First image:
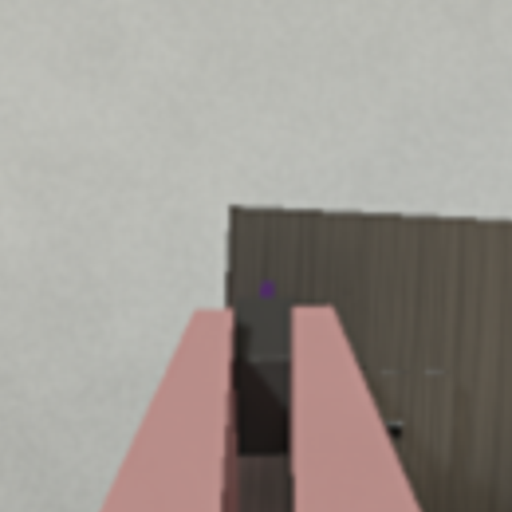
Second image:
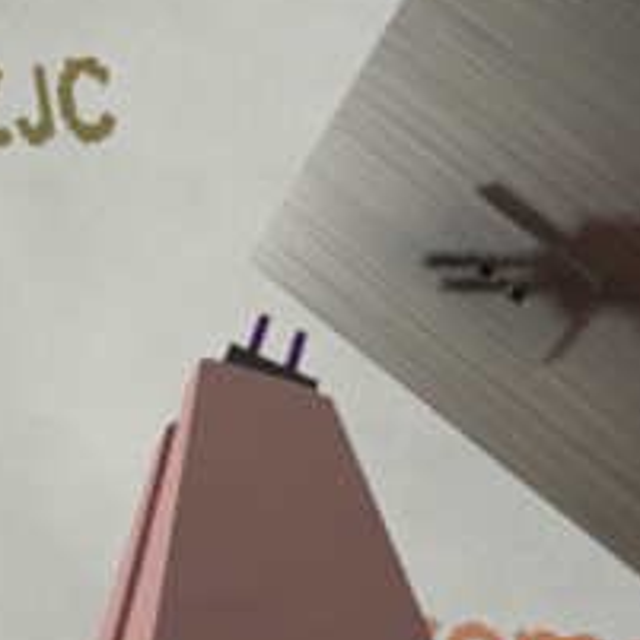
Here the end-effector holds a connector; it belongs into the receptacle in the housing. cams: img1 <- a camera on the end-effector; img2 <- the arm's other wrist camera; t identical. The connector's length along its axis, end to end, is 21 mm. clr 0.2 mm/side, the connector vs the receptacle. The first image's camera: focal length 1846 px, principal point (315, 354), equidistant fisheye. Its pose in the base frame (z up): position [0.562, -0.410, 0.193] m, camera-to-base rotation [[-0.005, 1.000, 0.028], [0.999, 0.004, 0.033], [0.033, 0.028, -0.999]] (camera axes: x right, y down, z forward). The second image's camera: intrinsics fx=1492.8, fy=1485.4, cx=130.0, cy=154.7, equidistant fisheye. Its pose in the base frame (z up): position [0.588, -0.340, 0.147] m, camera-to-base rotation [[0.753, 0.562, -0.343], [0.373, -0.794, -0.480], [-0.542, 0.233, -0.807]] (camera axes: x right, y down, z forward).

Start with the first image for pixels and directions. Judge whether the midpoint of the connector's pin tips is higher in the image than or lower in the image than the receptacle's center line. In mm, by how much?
12.9 mm higher

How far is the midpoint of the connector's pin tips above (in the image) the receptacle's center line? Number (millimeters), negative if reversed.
12.9

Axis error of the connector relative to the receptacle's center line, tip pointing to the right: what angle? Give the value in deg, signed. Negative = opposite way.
1

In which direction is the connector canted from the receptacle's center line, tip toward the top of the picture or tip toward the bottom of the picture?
up

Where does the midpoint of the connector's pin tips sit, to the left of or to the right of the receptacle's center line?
left

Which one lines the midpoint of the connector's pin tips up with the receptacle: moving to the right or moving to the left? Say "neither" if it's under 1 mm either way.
right

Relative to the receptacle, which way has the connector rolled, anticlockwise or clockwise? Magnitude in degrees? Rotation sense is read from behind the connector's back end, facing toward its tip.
5 degrees anticlockwise

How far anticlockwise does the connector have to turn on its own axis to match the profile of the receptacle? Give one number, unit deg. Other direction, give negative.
-5
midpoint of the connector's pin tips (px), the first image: (268, 307)
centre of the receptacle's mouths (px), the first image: (392, 451)
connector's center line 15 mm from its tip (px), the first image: (265, 376)
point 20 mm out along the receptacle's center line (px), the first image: (411, 472)
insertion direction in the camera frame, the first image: [-0.03, -0.03, 1.00]
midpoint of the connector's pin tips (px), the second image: (282, 327)
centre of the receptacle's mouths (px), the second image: (500, 282)
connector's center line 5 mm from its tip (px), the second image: (272, 358)
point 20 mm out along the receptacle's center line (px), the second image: (413, 363)
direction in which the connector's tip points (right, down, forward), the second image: [0.25, -0.43, 0.87]
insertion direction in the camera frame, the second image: [0.54, -0.23, 0.81]
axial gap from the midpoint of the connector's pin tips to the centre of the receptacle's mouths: 9.5 mm
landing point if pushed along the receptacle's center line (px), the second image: (329, 293)
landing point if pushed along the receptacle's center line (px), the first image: (267, 306)

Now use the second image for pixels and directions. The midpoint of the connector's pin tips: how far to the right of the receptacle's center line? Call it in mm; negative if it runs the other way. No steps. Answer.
-16.5

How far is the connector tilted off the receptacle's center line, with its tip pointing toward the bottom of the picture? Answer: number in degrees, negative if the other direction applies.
-10

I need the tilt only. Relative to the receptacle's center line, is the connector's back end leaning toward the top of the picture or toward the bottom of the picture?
down
